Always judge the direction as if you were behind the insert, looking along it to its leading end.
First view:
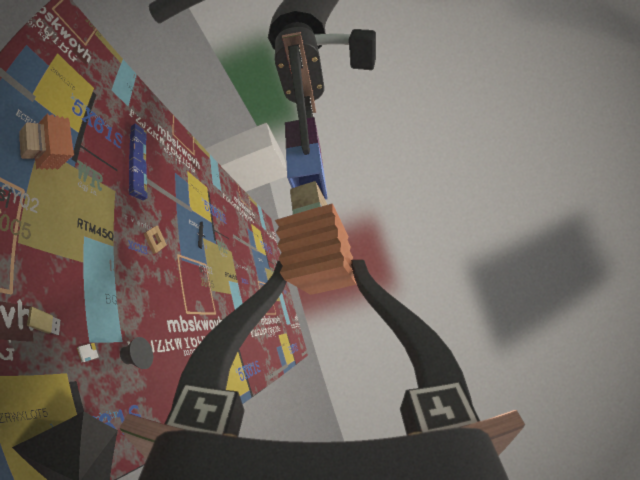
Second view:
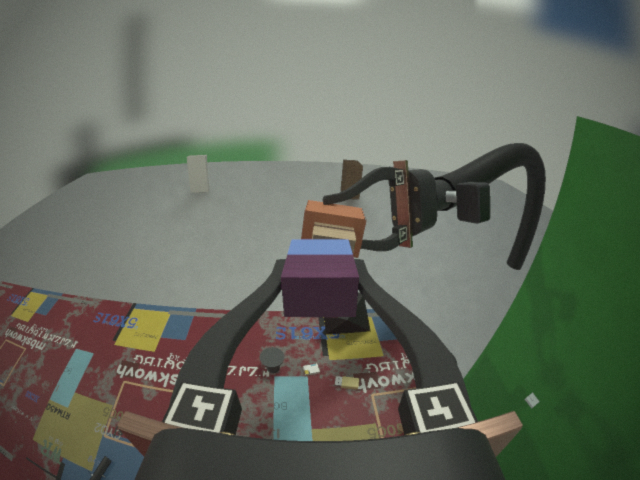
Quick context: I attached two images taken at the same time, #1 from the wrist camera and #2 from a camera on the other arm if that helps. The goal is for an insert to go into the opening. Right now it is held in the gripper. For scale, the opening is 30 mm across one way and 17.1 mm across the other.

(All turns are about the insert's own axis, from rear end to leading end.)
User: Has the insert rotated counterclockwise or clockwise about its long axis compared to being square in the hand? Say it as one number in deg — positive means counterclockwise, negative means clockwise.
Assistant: 15
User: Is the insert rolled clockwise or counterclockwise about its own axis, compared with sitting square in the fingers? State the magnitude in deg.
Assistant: Counterclockwise, 15°
